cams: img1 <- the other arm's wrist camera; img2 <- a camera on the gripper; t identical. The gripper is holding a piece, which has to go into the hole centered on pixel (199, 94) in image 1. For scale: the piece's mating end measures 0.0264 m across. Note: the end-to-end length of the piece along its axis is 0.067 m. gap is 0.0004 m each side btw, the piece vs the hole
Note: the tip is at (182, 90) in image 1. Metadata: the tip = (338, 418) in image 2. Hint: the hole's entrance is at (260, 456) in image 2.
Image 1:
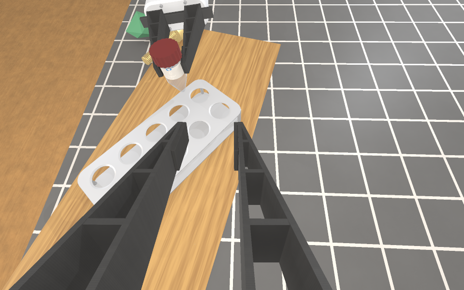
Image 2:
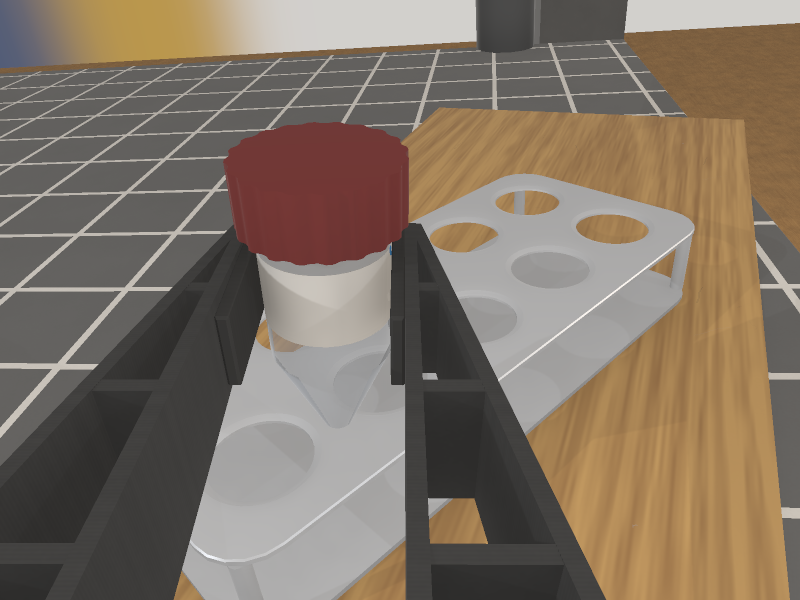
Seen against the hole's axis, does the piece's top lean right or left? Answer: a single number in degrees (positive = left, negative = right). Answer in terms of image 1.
4

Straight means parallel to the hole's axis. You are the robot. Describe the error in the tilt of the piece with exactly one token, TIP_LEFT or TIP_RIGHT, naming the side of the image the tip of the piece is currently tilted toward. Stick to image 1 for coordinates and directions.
TIP_RIGHT

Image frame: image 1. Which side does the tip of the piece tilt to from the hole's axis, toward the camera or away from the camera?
Toward

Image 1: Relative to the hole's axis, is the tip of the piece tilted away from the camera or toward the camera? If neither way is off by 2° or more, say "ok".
Toward
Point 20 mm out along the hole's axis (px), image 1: (197, 85)
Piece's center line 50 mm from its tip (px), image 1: (169, 60)
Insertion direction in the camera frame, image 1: [0.02, 0.42, 0.91]
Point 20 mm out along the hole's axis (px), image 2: (243, 395)
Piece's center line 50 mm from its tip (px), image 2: (323, 235)
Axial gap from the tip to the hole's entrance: 11.7 mm
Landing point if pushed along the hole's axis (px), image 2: (344, 452)
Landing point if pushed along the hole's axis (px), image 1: (184, 95)

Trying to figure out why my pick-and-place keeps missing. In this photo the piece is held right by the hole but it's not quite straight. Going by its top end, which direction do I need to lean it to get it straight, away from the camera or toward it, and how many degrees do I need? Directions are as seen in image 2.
Away from the camera, 4°

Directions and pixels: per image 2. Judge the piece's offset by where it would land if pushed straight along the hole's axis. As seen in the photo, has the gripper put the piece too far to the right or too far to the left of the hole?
It has put it too far to the right.

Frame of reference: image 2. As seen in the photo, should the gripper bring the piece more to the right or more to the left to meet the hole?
It should bring it more to the left.
